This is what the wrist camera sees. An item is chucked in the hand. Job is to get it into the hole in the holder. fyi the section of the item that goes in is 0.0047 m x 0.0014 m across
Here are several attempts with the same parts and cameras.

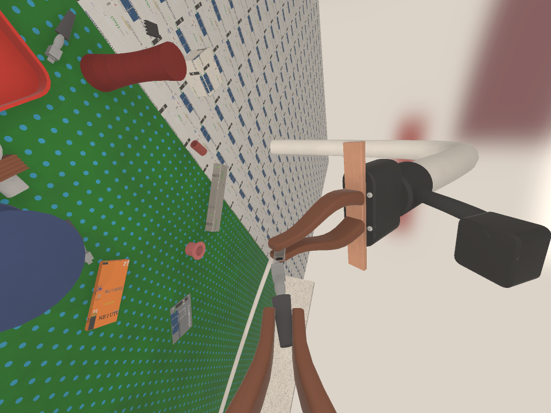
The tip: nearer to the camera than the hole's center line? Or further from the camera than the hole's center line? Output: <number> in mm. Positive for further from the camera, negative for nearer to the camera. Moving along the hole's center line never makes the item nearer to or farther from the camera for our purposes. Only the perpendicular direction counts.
-0.2
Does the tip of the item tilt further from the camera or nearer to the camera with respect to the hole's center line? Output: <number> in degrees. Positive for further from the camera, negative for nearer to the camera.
-3.1
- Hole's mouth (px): [279, 258]

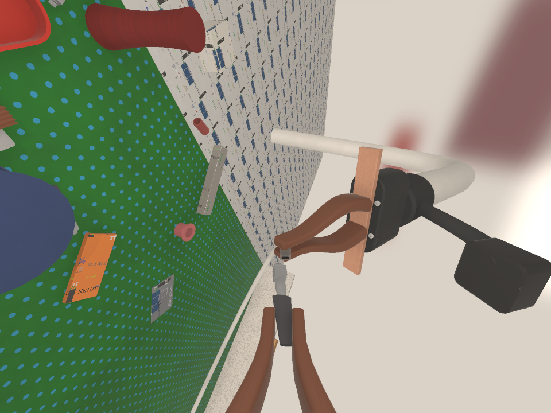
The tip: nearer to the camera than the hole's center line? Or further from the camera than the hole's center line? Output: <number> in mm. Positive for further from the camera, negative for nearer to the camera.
3.1
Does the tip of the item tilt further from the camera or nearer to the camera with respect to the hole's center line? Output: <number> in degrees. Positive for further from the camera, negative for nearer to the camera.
0.6
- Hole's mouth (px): [285, 257]

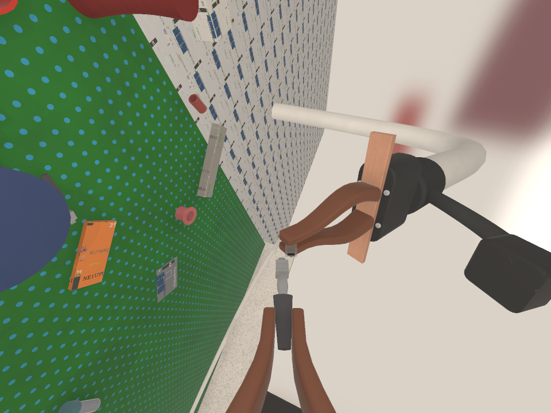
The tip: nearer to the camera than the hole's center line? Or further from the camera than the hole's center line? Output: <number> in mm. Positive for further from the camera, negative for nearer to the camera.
3.1
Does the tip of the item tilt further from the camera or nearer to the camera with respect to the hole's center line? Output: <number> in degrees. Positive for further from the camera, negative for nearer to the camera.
-0.5
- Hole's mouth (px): [291, 254]

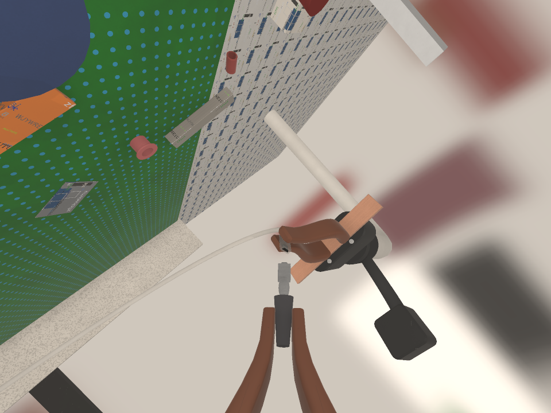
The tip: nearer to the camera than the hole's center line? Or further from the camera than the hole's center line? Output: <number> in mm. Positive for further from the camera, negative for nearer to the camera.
0.2
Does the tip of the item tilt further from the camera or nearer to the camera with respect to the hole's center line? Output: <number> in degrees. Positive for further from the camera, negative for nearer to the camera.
3.4
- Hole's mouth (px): [285, 249]

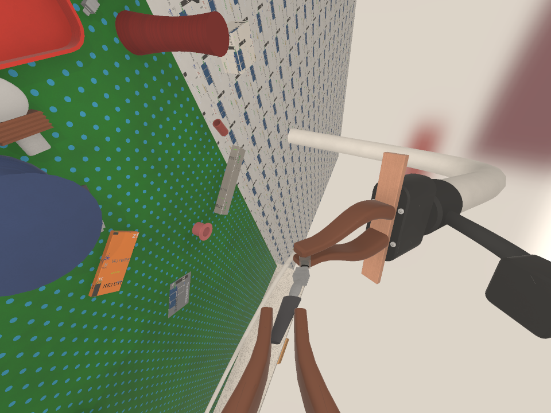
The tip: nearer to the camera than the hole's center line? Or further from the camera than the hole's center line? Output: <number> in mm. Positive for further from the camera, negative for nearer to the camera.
0.0
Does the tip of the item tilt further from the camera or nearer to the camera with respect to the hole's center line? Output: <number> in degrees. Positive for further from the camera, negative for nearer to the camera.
2.7
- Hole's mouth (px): [304, 266]

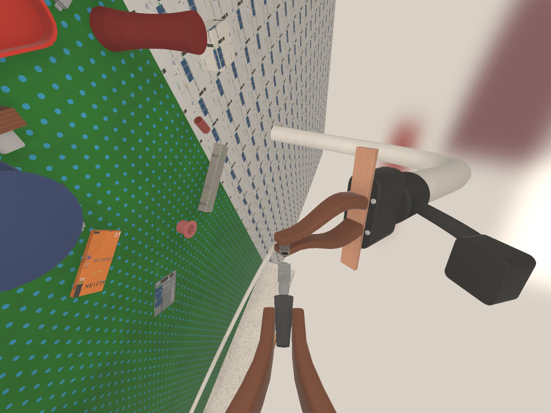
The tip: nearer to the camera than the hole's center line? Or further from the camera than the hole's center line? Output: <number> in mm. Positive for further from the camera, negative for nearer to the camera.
0.0
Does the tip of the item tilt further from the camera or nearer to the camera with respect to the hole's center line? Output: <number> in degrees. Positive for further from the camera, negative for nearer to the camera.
0.0
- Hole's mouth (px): [284, 253]

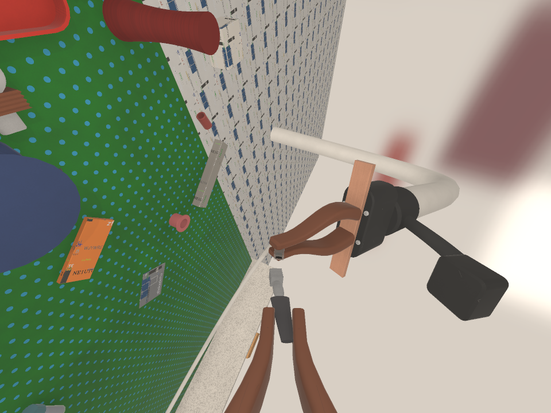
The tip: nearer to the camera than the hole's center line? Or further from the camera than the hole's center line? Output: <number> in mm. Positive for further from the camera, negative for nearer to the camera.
-1.6
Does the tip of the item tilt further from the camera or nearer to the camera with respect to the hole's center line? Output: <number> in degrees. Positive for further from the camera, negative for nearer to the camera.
7.7
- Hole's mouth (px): [278, 257]

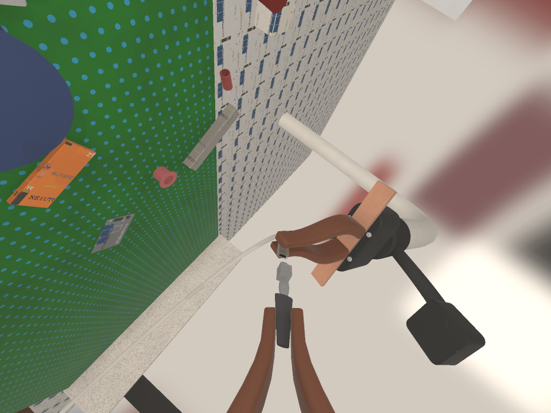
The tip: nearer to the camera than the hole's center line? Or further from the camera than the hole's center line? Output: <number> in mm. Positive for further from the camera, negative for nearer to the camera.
0.2
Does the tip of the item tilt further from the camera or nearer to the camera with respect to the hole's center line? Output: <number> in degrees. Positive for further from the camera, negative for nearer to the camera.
2.6
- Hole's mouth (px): [282, 255]
